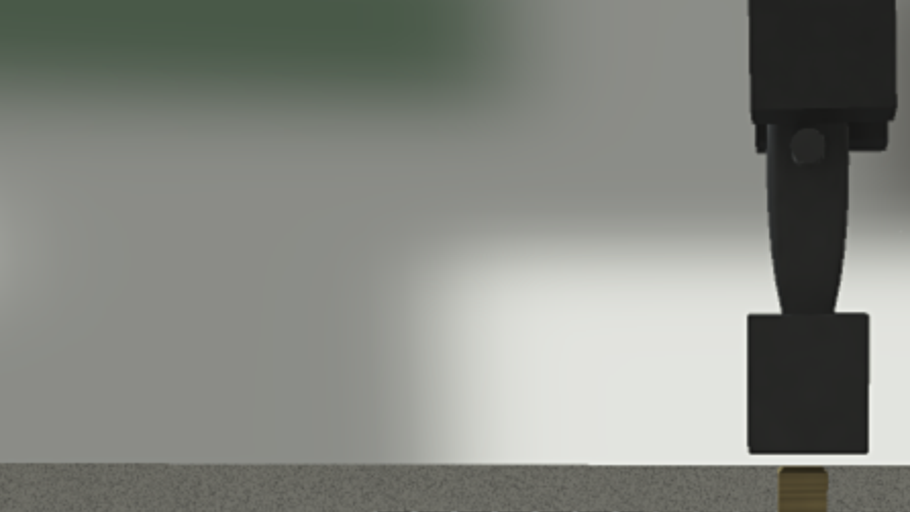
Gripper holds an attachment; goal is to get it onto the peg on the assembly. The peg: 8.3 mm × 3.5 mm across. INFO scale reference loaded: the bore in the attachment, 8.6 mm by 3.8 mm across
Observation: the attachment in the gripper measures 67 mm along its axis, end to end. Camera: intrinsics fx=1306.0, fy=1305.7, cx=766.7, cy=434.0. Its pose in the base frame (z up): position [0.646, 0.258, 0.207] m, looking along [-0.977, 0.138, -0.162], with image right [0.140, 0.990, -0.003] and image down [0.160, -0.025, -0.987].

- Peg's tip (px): [802, 466]
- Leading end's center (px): [808, 448]
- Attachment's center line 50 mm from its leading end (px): [807, 137]
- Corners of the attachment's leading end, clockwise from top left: [750, 443], [865, 443], [869, 454], [747, 455]
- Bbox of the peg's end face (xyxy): [782, 464, 822, 467]
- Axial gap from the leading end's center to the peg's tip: 3.8 mm
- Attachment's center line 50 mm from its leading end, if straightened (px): [808, 136]
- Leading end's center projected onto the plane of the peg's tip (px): [808, 471]

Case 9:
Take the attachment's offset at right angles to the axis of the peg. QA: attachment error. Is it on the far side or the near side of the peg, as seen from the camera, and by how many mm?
Near side, 4.7 mm

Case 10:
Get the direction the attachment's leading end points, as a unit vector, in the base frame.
[0.04, 0.00, -1.00]

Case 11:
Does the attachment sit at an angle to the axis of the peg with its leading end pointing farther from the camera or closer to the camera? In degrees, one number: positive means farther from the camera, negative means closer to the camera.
-2.2

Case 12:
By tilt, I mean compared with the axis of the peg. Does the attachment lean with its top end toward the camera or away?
away

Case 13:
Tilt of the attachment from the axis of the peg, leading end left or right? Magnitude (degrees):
Right, 0.2 degrees

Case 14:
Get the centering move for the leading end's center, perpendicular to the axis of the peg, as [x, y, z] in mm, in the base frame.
[-4.8, -0.1, 0.0]

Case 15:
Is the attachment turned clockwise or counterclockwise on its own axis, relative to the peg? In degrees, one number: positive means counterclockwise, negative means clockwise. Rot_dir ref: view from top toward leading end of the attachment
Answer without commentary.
-4.8

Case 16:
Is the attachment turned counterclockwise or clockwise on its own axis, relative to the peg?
Clockwise

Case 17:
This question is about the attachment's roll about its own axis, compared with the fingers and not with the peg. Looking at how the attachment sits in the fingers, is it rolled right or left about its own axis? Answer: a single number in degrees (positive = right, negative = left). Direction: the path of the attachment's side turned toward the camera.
0.1
